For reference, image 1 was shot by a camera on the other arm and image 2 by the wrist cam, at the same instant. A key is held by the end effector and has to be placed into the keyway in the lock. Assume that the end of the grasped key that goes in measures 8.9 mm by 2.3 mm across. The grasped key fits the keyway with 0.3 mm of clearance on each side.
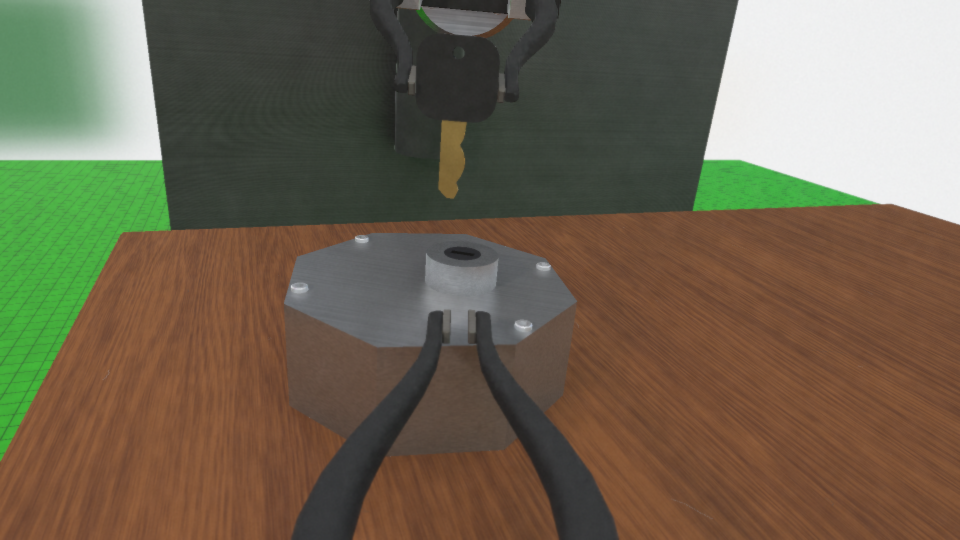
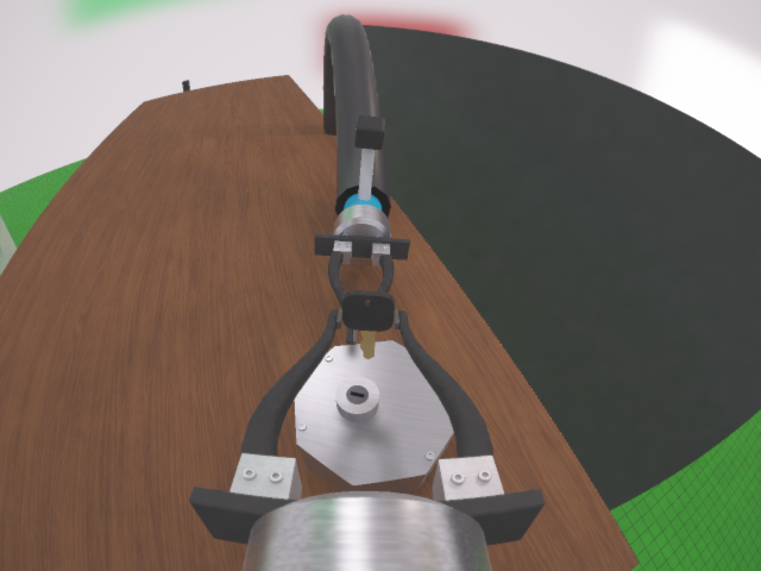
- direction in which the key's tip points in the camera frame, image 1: [-0.08, 0.92, 0.38]
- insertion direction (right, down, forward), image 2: [-0.04, 0.74, 0.67]

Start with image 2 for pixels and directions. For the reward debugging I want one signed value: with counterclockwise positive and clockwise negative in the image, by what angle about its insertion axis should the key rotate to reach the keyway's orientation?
-10°

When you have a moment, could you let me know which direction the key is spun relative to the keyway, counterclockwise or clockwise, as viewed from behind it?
Counterclockwise
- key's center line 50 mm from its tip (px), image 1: [459, 51]
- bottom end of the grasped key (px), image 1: [450, 197]
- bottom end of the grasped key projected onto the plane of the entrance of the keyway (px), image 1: [446, 263]

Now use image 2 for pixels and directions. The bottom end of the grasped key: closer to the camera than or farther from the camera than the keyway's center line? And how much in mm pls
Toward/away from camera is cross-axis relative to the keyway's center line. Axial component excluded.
farther, 12 mm
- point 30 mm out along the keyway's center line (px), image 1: [467, 179]
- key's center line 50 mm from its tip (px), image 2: [368, 300]

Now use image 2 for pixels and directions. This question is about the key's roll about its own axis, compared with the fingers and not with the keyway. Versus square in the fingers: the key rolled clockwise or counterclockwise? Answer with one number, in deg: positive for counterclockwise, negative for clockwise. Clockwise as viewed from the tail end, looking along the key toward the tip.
-3

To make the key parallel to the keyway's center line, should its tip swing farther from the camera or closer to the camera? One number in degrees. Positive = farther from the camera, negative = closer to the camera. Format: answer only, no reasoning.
0
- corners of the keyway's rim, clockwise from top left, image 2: [351, 391], [364, 394], [363, 398], [349, 394]
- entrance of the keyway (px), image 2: [357, 394]
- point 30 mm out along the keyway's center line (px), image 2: [356, 369]
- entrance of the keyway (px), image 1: [462, 253]
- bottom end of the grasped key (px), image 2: [367, 357]

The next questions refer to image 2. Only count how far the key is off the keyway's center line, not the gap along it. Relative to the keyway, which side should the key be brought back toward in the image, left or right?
Left

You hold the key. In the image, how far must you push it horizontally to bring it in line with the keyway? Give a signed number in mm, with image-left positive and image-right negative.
+6 mm
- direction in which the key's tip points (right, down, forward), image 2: [-0.04, 0.74, 0.67]
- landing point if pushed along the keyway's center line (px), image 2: [366, 379]

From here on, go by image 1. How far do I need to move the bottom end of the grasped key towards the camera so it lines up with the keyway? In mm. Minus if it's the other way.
-12
